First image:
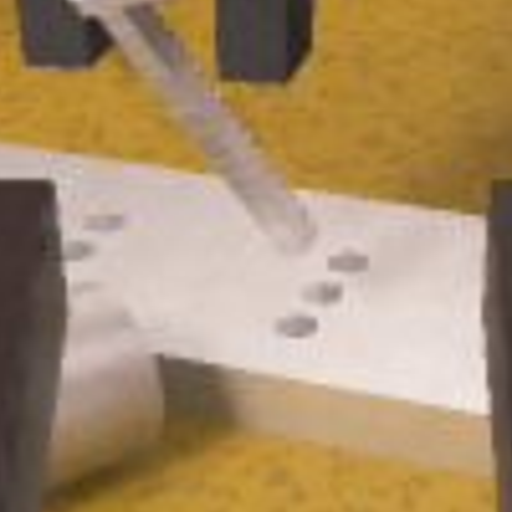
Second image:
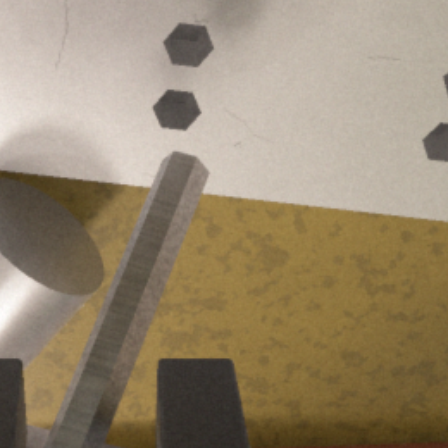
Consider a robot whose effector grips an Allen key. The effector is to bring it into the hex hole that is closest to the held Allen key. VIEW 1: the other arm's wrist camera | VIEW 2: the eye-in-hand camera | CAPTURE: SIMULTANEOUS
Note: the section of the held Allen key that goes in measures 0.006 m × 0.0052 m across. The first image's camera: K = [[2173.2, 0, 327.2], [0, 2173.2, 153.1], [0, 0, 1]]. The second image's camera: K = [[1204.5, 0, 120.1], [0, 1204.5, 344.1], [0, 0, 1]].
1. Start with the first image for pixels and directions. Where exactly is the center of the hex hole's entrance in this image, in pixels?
[296, 326]
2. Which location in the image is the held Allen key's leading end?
[299, 240]
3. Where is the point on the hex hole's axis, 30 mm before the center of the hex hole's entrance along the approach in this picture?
[290, 99]
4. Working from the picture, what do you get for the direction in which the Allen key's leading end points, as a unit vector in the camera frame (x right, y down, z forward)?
[0.45, 0.63, 0.64]
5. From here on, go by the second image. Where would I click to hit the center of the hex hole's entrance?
[176, 110]
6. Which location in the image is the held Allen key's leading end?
[186, 164]
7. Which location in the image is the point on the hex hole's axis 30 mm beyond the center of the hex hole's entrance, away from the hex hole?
[186, 247]
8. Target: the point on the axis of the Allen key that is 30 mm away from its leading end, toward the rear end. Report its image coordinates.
[98, 384]
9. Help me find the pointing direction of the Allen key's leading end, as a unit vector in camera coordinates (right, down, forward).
[0.34, -0.86, 0.39]
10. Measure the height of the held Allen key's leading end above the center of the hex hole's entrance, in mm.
12.0 mm
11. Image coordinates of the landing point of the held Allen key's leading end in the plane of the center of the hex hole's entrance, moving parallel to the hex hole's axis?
[182, 114]
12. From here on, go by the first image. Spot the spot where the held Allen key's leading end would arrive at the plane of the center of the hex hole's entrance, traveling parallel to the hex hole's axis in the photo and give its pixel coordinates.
[301, 329]
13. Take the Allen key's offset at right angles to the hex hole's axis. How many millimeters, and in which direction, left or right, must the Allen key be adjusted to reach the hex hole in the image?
0.6 mm, left
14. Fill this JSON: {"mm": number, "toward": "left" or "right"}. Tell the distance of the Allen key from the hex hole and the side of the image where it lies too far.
{"mm": 0.6, "toward": "right"}
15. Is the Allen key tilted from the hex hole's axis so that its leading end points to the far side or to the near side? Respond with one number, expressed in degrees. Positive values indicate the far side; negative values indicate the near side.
20
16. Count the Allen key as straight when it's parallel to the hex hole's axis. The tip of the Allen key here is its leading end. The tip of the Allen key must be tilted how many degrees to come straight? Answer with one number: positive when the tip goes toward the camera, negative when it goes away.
+20°
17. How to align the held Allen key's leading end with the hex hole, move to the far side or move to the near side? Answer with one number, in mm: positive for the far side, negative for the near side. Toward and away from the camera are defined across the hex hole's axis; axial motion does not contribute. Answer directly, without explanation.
0.8
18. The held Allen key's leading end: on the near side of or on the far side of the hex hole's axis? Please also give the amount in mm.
near side, 0.8 mm
